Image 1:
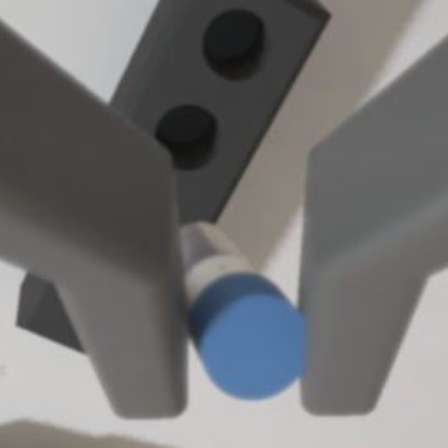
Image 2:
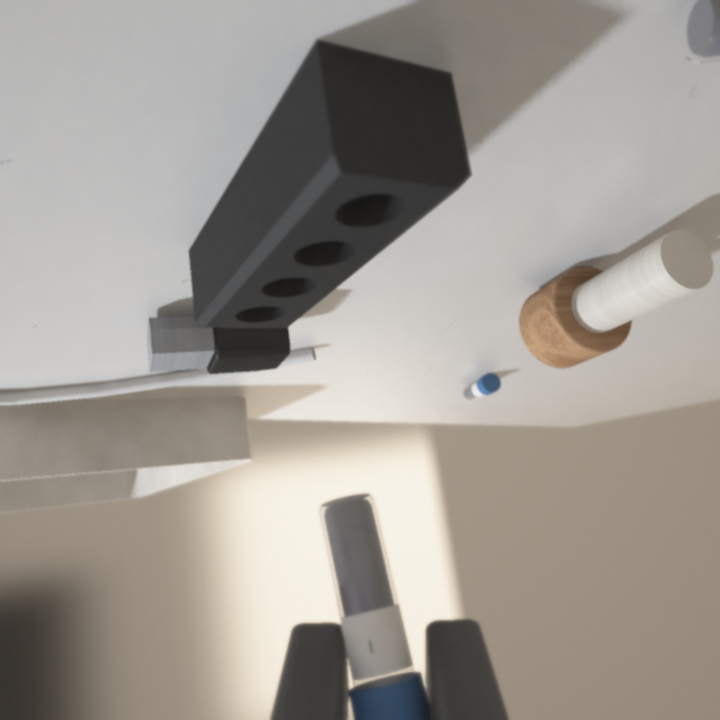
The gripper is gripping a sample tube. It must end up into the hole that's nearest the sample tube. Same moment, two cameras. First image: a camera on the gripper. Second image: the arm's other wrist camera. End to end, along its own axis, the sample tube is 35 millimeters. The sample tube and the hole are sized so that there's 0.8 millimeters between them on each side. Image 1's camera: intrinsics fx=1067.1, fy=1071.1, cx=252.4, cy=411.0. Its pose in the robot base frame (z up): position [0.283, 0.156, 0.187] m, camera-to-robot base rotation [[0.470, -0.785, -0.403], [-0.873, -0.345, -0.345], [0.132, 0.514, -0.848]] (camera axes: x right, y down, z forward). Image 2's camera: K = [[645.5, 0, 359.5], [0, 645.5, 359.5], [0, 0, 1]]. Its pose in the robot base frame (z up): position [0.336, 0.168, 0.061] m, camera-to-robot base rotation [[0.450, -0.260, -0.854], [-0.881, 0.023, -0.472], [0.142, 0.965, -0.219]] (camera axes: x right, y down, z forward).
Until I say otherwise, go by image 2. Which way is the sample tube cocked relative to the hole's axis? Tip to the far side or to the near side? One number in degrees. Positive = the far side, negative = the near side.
8
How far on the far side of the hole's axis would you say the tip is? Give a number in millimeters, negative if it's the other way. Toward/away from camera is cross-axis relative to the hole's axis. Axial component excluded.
2.9
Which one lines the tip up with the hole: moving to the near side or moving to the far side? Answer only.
Near side
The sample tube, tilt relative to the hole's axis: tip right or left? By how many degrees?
5° left
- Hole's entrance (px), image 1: [188, 138]
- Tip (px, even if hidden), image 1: [197, 256]
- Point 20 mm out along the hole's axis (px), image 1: [199, 179]
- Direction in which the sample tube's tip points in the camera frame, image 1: [-0.21, -0.39, 0.90]
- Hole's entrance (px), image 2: [324, 254]
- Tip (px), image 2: [345, 500]
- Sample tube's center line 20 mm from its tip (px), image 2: [373, 631]
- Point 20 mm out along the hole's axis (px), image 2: [340, 367]
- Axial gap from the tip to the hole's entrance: 41.2 mm
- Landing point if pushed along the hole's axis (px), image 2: [313, 262]
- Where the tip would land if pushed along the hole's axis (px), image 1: [174, 155]
